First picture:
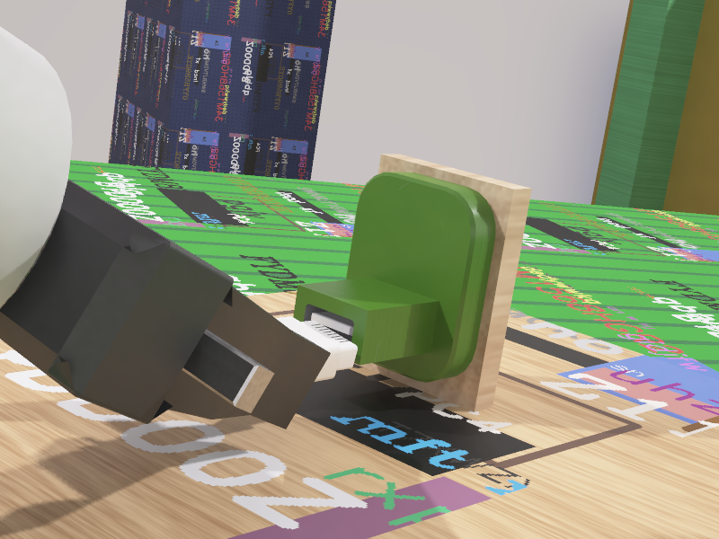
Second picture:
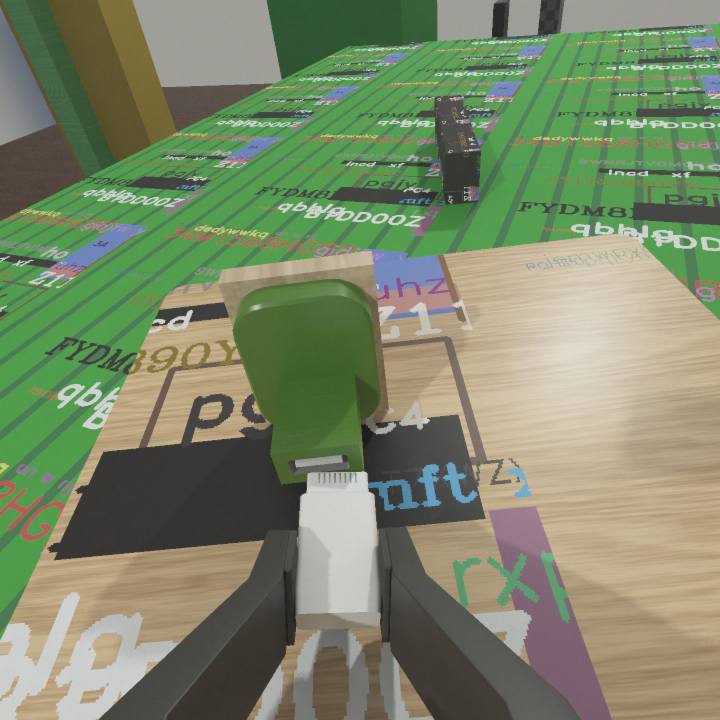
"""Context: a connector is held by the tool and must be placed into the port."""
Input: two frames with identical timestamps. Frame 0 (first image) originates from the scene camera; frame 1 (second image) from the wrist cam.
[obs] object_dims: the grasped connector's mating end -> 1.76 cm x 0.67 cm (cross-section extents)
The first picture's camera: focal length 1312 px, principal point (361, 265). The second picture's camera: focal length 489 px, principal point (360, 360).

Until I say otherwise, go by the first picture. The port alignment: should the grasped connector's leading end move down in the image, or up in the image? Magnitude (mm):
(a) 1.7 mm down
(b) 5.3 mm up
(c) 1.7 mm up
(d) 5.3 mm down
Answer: b
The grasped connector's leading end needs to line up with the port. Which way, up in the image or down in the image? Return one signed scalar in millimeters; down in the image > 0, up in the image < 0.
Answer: -5.3
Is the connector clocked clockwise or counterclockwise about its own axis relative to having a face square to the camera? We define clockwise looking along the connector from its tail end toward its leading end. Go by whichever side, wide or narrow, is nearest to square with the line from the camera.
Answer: clockwise
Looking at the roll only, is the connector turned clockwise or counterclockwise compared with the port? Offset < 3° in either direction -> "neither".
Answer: clockwise
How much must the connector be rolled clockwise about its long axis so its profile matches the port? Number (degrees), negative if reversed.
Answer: -7.9
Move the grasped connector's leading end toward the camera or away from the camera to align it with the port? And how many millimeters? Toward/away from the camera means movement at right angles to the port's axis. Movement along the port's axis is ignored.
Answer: away, 3.3 mm
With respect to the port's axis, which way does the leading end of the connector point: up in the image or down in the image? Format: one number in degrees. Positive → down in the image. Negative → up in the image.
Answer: 0.3
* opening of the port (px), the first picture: (328, 324)
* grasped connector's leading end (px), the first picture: (332, 343)
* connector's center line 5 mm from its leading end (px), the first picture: (319, 345)
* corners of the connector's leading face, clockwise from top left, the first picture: (312, 318), (359, 346), (352, 369), (306, 341)
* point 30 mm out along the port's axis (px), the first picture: (247, 335)
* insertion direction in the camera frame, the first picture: [0.66, -0.06, 0.75]
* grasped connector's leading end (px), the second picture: (337, 478)
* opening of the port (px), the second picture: (318, 464)
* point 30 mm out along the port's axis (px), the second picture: (317, 561)
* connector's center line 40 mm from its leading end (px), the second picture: (338, 619)
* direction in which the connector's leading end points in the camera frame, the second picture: [-0.04, -0.65, 0.76]
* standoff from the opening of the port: 2.9 mm
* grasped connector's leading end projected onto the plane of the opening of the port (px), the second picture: (337, 470)
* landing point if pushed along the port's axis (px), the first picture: (340, 342)
